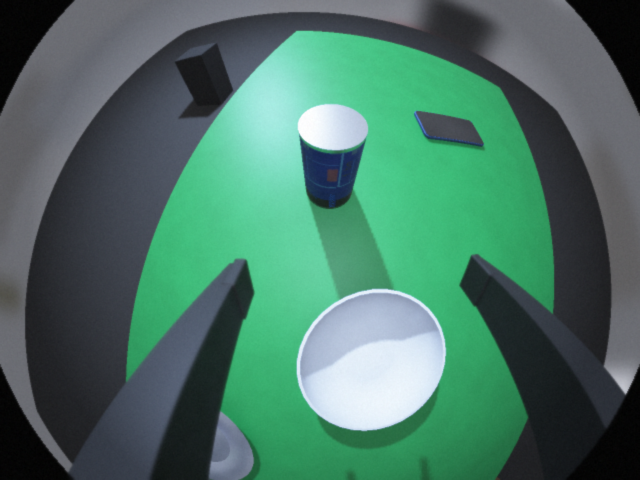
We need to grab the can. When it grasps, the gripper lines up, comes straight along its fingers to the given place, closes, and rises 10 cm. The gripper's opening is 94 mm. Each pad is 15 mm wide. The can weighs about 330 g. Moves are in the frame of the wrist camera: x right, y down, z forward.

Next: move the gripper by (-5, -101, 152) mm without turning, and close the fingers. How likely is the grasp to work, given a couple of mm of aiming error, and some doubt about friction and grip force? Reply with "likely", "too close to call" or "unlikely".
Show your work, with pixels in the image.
Open fingertips: (291, 164) and (372, 165)
Their height above the table: 64 mm
Way in: clear.
The fingers overlap it by 47 mm from their tips.
Width at the pads: 65 mm
Once gripped, the pads press on it head-on.
Weight: about 330 g
Center of mass: (330, 162)
The pads can hold that.
Answer: likely
